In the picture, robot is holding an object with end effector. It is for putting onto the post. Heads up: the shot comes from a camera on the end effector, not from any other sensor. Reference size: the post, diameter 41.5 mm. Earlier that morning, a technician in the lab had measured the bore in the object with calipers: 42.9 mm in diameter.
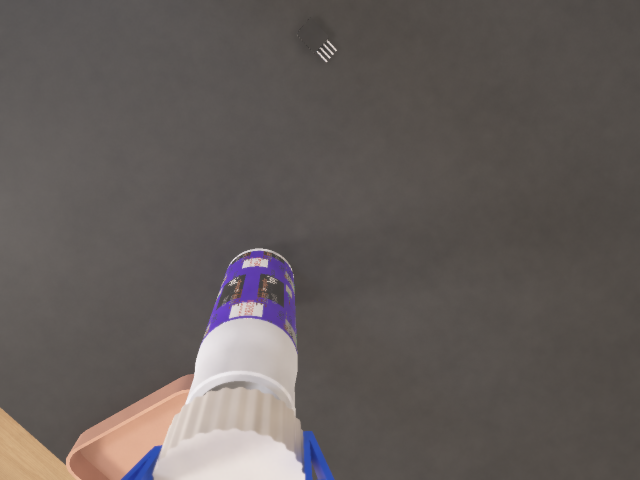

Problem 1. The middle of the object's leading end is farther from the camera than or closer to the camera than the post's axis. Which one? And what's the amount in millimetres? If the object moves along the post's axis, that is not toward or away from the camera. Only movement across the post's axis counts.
Farther, 0.3 mm
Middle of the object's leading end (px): (236, 441)
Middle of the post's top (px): (240, 418)
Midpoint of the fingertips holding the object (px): (234, 447)
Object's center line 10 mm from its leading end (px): (233, 466)
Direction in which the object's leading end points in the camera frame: [-0.08, -0.34, 0.94]
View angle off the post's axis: 44°
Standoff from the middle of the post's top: 10.2 mm
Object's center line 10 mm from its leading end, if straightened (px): (233, 466)
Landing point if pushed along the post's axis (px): (239, 418)
